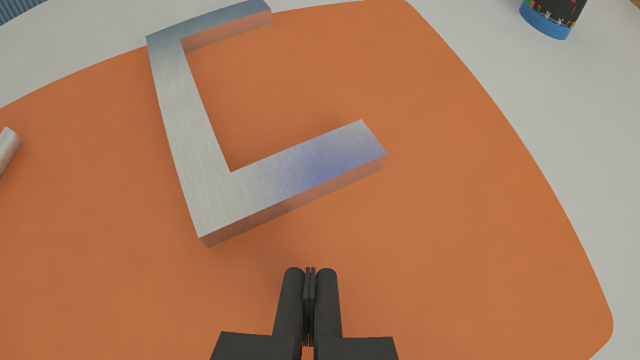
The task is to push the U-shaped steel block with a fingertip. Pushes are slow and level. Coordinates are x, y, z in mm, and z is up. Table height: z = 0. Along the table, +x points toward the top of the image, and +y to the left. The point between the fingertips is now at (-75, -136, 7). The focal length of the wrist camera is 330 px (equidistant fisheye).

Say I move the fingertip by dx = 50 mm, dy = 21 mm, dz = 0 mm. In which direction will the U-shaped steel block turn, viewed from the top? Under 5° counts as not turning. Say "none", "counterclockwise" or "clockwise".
none

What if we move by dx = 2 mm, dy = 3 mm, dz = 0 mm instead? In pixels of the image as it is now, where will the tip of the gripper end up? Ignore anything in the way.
(302, 284)

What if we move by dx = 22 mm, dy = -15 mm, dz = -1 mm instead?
(350, 236)

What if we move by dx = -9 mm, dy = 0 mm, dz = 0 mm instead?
(310, 314)

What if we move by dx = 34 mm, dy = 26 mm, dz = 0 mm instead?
(246, 205)

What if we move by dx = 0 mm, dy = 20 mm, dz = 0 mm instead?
(256, 289)
